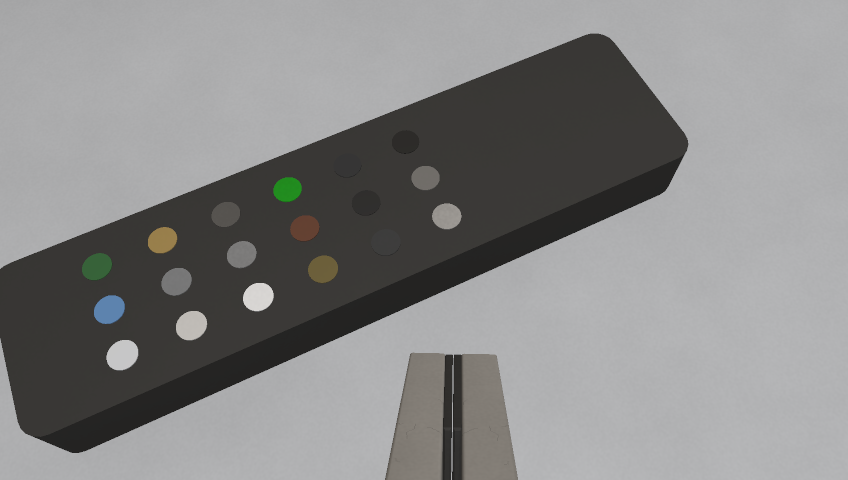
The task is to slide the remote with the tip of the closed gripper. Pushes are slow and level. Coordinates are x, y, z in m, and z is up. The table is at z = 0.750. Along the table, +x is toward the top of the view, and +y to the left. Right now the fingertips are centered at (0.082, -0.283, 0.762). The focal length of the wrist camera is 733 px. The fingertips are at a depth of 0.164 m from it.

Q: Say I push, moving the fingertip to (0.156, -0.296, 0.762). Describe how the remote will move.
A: It slides, and turns counterclockwise by about 25° (seen from above).

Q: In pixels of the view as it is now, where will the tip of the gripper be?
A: (495, 113)

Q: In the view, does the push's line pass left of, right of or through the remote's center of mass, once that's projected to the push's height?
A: Right of it
